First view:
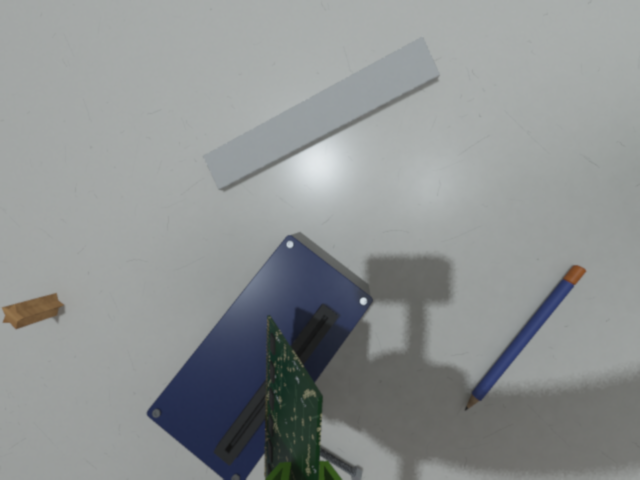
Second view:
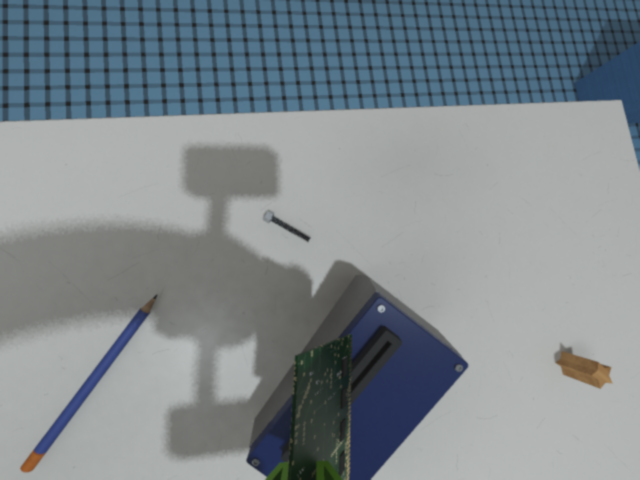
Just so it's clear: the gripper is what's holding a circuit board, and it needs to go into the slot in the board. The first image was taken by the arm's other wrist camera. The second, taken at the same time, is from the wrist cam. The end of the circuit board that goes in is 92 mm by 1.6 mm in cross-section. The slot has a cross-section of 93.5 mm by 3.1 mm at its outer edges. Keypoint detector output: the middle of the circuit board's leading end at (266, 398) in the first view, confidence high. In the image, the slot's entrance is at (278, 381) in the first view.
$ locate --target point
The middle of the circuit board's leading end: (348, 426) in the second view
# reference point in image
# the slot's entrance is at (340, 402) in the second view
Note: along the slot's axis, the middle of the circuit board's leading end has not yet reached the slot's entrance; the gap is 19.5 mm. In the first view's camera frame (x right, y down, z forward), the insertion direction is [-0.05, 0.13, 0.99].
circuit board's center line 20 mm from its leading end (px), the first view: (278, 428)
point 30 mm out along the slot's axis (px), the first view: (271, 406)
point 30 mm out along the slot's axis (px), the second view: (342, 445)
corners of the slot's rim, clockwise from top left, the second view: (386, 342), (390, 345), (295, 459), (291, 456)
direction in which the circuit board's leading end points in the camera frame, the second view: [0.42, 0.19, 0.89]
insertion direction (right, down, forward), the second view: [0.01, -0.09, 1.00]
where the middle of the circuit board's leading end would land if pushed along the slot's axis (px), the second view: (346, 400)
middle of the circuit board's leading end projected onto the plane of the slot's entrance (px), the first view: (272, 383)
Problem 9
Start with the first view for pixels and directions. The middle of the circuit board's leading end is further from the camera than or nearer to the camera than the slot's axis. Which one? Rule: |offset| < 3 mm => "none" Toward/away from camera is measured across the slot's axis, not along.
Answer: none
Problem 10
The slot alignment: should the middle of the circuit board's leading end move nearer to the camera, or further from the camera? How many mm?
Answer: 2 mm nearer
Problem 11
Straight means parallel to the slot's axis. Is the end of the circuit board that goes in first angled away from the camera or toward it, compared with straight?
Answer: toward
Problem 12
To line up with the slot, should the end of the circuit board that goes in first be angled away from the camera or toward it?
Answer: away
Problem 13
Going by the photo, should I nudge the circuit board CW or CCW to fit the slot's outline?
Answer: Nudge it 39° CW.
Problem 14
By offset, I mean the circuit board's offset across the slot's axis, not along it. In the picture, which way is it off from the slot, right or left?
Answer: left
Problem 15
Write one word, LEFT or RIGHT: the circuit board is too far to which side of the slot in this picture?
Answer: LEFT
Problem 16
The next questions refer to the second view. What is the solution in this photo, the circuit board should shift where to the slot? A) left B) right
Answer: A
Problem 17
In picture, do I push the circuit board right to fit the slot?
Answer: No
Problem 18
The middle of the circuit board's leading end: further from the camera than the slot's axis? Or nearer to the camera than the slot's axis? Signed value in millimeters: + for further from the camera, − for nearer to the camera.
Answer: -1
